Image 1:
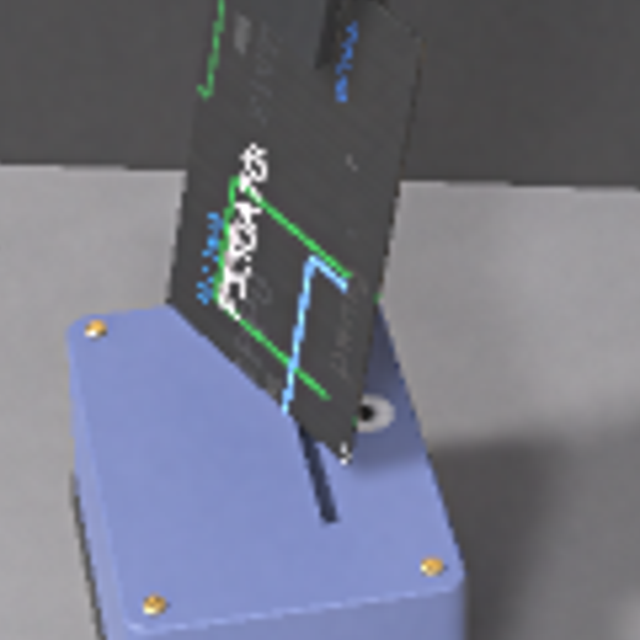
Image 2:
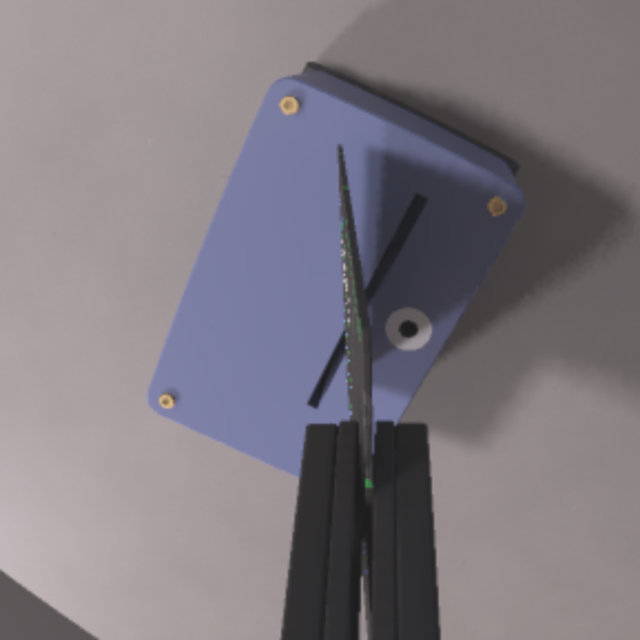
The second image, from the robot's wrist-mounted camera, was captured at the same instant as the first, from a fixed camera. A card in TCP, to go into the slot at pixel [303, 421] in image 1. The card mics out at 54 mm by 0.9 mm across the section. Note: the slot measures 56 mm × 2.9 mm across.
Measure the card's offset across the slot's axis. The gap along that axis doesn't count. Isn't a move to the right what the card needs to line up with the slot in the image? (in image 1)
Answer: Yes

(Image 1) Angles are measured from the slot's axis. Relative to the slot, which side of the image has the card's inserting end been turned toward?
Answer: Left

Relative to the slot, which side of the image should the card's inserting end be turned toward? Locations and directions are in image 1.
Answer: Right

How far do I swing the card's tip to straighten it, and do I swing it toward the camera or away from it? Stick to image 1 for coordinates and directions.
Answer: 2°, away from the camera

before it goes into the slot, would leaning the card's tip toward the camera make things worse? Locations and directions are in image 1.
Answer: yes

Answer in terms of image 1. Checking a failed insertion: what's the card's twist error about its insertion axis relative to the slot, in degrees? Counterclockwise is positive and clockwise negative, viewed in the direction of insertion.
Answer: 27°

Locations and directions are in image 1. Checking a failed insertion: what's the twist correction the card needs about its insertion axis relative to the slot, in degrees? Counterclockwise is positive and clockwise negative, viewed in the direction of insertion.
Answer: -27°

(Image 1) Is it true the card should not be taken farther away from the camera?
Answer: Yes

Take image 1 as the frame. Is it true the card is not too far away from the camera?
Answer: No

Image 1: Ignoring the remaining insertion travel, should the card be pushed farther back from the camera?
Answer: No.
